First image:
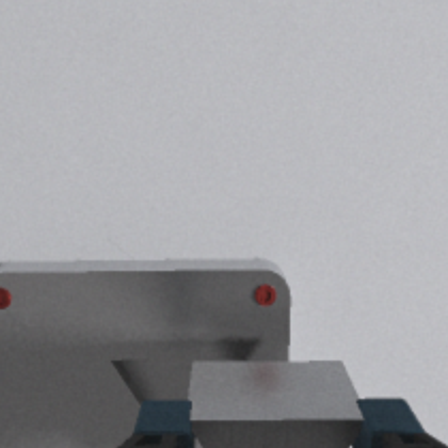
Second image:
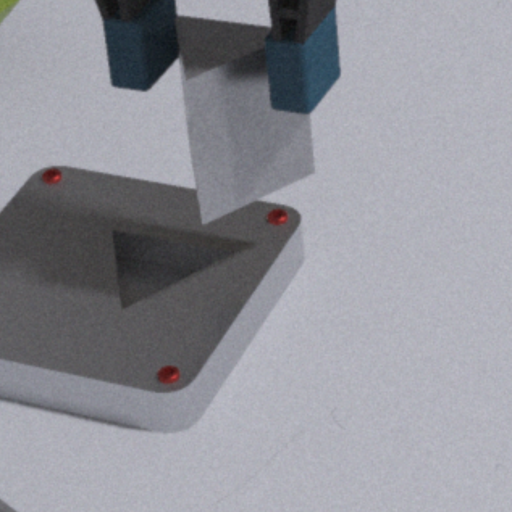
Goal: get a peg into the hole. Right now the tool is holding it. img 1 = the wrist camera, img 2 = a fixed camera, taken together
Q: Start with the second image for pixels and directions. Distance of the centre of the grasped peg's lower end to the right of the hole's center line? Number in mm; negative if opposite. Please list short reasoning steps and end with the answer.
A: Leading end at (235, 183), hole at (155, 263)
Gap along the axis ≈ 20.9 mm
Pushed straight in, it lands at (244, 261)
Its miss has a component of 88.7 px to the right
Scale that way ≈ 4.57 px/mm
Offset = 88.7 / 4.57 = 19.4 mm
So: 19.4
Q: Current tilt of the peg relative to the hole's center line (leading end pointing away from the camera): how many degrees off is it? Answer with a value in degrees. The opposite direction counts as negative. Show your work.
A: Leading end at (235, 183)
30 mm back along its center line: (222, 60)
If it were straight, that would be at (222, 64)
The difference has a component of 4.3 px further from the camera
At about 2.54 px/mm, that's 4.3 / 2.54 = 1.7 mm
Its rear end leans asin(1.7 / 30) = 3° that way, so its leading end points nearer to the camera
So: -3
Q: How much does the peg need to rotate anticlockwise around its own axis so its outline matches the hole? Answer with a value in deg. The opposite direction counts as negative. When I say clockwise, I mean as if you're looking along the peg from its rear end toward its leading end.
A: 0
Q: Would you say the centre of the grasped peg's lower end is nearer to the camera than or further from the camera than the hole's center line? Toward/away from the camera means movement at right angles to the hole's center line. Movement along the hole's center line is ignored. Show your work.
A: The second image: leading end at (235, 183), hole at (155, 263)
The first image: leading end at (266, 402), hole at (178, 395)
Let g be the gap along the axis, d the offset away from the second image's camera, and s the offset to the right in the second image
s ≈ 19.4 mm
In the second image it looks 14.6 mm out along the axis: 0.81 g + 0.59 d - 0.01 s = 14.6
In the first image it looks -0.2 mm out along the axis: 0.36 g - 0.77 d - 0.53 s = -0.2
Solving: g = 20.7 mm, d = -3.4 mm
So: Nearer
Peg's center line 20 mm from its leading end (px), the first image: (271, 437)
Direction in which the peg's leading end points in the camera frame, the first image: [0.02, -0.36, 0.93]
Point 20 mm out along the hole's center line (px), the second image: (145, 189)
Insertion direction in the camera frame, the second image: [0.10, 0.81, 0.58]
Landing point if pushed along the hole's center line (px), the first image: (260, 368)
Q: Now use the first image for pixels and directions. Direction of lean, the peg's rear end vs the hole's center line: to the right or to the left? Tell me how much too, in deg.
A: Left, 1°
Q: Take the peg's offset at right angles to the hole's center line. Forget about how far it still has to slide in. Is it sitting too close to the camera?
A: Yes
